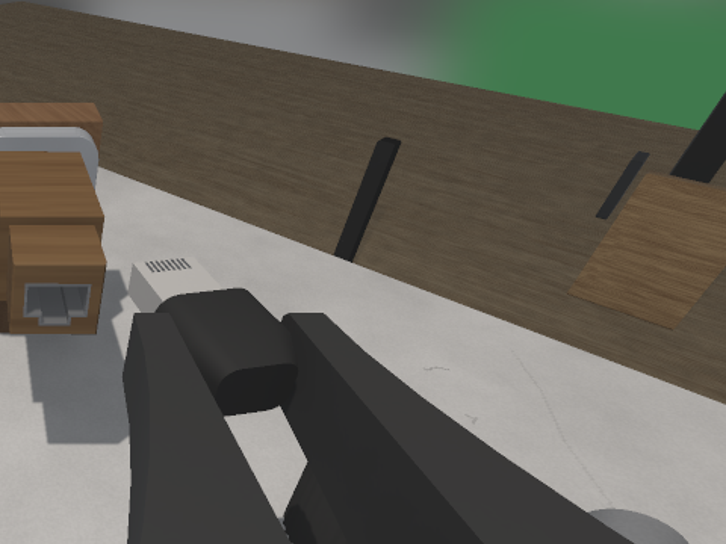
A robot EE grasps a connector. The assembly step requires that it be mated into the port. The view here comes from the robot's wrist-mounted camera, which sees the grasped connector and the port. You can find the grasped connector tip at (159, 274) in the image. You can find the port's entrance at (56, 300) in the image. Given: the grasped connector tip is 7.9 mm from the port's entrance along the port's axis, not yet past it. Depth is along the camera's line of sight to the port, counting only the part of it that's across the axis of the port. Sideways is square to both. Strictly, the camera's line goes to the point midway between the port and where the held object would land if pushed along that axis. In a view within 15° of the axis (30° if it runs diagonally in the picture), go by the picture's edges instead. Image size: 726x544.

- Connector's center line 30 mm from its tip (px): (247, 381)
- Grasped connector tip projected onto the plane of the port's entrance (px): (149, 253)
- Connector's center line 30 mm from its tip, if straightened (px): (209, 383)

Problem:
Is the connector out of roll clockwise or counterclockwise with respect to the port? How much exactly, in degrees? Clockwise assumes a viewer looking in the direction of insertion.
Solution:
0°

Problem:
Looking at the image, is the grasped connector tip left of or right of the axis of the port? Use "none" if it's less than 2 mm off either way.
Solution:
Right

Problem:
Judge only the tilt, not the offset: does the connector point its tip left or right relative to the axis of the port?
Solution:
Left

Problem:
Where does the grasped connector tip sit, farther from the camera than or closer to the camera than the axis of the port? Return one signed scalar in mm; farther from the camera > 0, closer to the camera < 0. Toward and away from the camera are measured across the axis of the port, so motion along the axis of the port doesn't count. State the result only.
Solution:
-4.3

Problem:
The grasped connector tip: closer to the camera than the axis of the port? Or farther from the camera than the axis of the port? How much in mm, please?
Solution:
Closer, 4.3 mm
